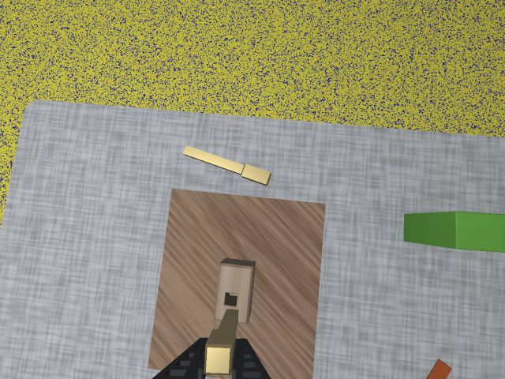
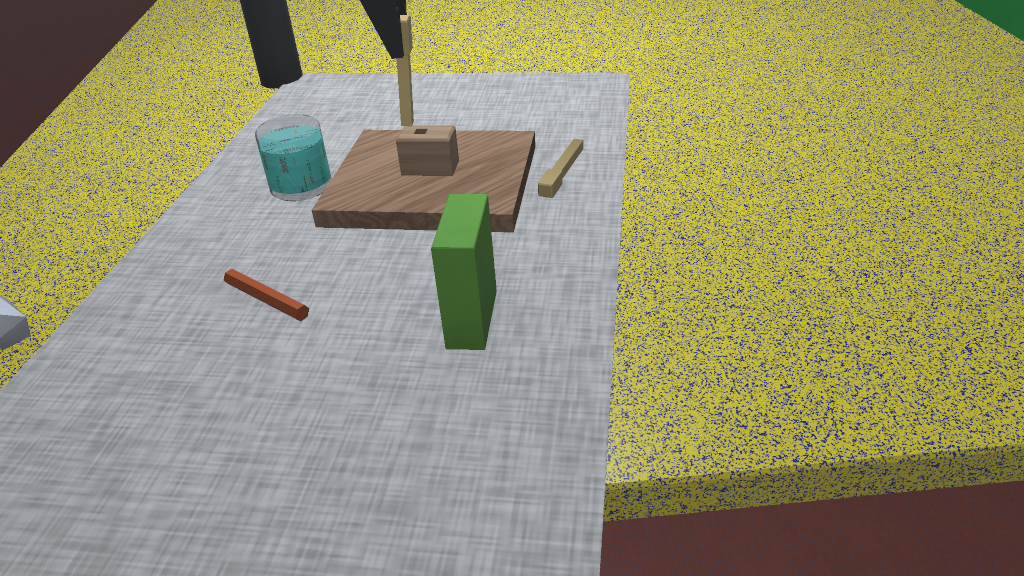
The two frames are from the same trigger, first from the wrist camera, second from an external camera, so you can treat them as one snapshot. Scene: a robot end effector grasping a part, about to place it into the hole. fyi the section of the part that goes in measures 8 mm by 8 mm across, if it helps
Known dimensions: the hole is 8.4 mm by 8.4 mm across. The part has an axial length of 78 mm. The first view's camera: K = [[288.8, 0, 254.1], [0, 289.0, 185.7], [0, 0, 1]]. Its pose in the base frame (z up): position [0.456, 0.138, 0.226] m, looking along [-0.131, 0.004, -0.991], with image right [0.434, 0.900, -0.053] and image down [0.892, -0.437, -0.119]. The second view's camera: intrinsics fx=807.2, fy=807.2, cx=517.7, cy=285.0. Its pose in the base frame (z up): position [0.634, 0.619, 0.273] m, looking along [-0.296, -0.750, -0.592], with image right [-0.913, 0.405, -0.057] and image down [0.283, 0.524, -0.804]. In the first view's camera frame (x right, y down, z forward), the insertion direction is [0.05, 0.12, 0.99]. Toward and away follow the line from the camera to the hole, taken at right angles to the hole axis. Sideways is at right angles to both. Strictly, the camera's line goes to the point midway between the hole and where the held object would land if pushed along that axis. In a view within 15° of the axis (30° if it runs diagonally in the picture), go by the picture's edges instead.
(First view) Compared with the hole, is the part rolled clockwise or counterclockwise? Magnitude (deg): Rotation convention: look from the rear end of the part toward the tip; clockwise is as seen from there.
4° counterclockwise
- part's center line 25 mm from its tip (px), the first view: [229, 325]
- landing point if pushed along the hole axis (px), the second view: [408, 132]
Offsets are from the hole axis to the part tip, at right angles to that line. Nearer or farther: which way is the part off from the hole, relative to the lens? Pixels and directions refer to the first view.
Farther
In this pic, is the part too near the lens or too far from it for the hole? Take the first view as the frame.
Too far
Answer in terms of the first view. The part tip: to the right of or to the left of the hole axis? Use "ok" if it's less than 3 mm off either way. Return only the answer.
right
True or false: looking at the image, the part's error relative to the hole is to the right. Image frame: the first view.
True
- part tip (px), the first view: [232, 315]
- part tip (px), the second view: [407, 123]
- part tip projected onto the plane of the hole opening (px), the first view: [233, 312]
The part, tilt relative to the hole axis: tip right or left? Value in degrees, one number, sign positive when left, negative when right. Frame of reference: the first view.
1
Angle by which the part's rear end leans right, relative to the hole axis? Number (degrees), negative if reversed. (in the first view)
1
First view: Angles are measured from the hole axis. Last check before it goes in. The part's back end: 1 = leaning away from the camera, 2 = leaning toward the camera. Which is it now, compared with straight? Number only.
2
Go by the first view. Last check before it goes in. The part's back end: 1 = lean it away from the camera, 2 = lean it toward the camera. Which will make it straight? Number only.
1
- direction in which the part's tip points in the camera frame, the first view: [0.00, 0.21, 0.98]
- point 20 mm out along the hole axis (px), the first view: [226, 308]
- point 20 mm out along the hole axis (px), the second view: [417, 105]
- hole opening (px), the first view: [230, 299]
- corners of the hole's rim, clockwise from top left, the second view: [416, 128], [427, 128], [425, 133], [413, 133]
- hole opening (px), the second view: [420, 131]
